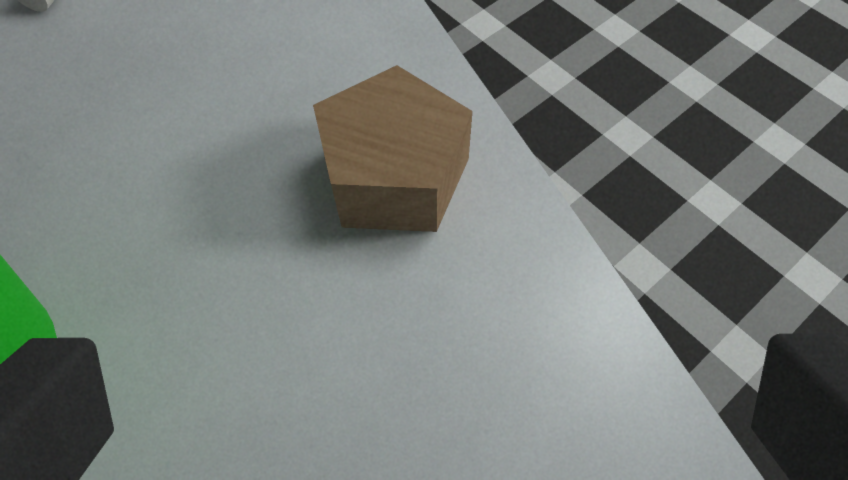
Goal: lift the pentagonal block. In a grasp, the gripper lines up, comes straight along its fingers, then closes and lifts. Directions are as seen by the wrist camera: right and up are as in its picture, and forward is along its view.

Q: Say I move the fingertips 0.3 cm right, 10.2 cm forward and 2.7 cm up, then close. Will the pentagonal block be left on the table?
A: Yes
